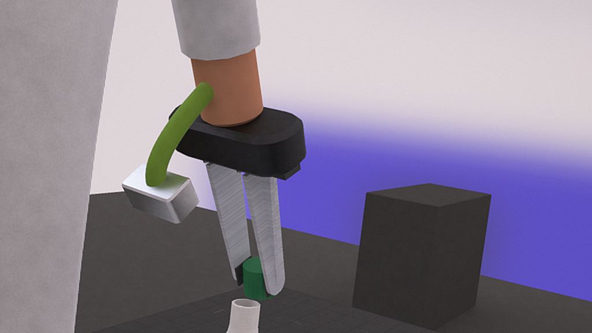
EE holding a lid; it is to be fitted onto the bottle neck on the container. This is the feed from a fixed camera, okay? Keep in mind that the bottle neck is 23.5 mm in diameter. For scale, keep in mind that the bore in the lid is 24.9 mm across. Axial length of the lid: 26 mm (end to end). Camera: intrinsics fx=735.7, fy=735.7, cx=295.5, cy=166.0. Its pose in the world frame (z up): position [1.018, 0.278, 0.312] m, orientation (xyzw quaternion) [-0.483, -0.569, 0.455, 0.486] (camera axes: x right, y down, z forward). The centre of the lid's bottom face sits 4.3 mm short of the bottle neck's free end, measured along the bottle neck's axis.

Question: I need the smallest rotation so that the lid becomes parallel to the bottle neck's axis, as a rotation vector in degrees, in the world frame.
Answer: [-7, -15, 0]
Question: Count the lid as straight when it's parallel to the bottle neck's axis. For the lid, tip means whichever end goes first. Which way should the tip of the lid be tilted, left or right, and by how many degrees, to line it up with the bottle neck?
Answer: Left, 8 degrees
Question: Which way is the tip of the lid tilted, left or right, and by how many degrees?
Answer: Right, 8 degrees
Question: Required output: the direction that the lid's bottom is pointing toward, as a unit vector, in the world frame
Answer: [-0.25, 0.11, -0.96]
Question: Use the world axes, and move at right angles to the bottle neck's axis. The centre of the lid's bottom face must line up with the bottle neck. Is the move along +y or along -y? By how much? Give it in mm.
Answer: 9.2 mm -y
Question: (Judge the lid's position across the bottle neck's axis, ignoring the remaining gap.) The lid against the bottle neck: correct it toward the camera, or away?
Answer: toward the camera
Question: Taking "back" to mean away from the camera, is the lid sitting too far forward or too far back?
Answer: too far back
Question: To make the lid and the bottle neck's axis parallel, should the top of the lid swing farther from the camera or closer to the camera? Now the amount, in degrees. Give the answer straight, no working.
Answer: 14 degrees farther
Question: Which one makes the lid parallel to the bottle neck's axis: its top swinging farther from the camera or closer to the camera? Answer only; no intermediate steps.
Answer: farther
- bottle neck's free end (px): [246, 303]
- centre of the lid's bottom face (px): [261, 291]
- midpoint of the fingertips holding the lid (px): [260, 285]
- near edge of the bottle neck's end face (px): [245, 307]
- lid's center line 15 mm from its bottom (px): [260, 275]
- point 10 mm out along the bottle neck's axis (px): [247, 291]
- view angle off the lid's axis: 60 degrees
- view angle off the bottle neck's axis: 73 degrees
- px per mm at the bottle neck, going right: 1.2
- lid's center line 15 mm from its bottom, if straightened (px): [263, 274]
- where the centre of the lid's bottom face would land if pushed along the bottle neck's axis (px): [260, 295]
